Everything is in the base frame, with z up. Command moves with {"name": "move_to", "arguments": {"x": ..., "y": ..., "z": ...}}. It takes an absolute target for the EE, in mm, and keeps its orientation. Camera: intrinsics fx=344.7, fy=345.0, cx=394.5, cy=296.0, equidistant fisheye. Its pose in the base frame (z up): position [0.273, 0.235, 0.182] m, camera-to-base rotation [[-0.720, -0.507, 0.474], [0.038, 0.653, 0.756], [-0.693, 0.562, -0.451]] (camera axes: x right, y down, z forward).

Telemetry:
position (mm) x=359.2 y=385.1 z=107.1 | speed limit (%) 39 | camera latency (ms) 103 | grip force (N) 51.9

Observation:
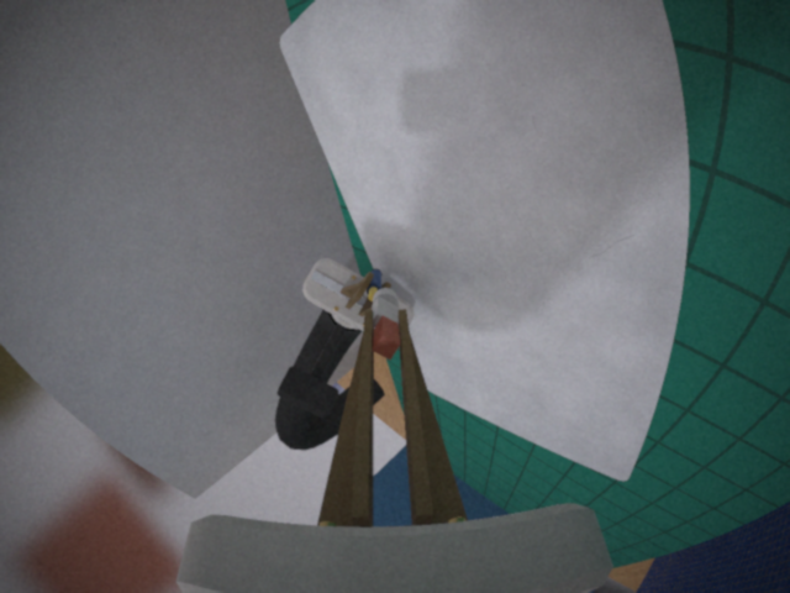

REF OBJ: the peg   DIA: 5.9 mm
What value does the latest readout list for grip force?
51.9 N
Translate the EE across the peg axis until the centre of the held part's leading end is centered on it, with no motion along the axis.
{"name": "move_to", "arguments": {"x": 365.7, "y": 383.2, "z": 112.1}}
